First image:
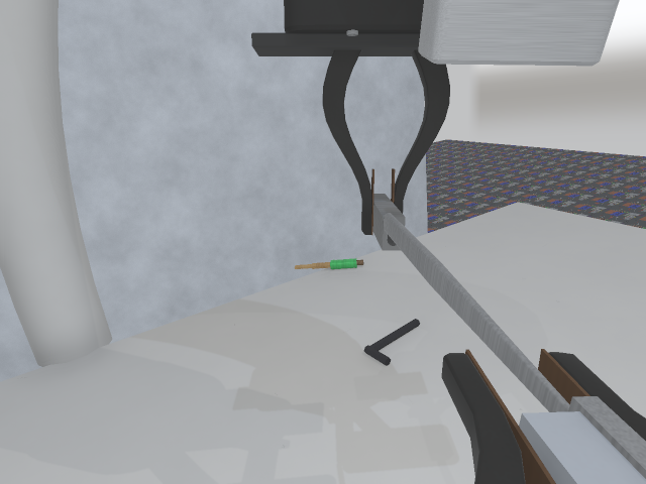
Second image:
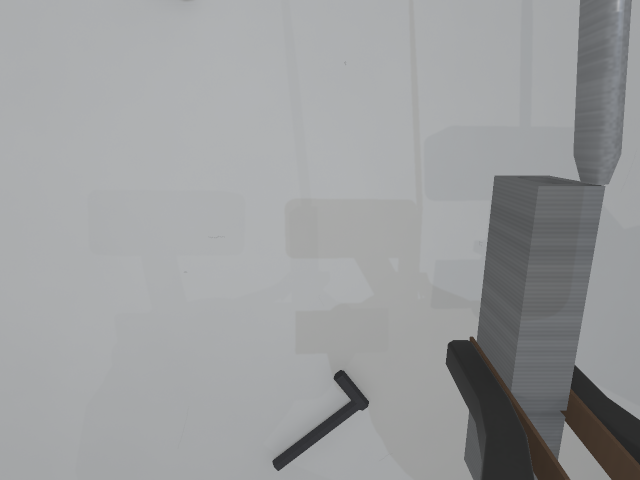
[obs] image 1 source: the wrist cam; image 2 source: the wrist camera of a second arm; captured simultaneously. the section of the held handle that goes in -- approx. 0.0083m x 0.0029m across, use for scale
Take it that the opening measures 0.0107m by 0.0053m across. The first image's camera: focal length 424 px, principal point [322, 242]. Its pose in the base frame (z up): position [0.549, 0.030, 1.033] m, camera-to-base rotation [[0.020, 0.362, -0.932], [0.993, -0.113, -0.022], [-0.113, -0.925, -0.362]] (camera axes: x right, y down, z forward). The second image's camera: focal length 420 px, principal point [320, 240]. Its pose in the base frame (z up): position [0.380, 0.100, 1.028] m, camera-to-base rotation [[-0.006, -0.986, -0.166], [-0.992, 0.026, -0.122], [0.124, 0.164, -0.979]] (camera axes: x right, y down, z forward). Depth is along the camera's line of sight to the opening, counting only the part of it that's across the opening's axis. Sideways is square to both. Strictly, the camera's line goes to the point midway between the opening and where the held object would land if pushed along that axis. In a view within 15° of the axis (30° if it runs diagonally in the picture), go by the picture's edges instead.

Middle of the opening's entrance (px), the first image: [393, 234]
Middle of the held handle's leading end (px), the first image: [385, 219]
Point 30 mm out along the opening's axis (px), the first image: [407, 255]
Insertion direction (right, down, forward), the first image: [-0.01, -0.28, 0.96]
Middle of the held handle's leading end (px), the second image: [594, 183]
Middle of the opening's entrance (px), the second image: [543, 180]
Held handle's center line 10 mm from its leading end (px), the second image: [598, 109]
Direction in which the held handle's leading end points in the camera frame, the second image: [0.09, 0.97, 0.22]
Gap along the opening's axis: 0 mm
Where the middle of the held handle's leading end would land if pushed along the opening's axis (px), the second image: [593, 185]
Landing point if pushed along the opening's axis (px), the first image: [385, 219]

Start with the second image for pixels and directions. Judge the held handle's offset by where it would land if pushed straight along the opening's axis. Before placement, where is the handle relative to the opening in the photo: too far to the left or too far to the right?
It's too far to the right.

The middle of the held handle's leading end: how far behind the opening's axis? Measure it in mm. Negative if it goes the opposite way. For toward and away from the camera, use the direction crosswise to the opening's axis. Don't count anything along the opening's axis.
-4

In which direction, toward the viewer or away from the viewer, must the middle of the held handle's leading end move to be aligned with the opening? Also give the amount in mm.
Away, 4 mm

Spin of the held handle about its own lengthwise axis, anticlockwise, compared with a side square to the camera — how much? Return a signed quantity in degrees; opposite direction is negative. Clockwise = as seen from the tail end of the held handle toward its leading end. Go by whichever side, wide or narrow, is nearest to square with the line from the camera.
30.1

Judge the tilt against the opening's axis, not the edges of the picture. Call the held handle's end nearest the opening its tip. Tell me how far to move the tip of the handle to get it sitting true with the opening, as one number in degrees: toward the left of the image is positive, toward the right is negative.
5.4°

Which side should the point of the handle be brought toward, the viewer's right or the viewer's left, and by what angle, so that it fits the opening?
The viewer's left, 5.4°
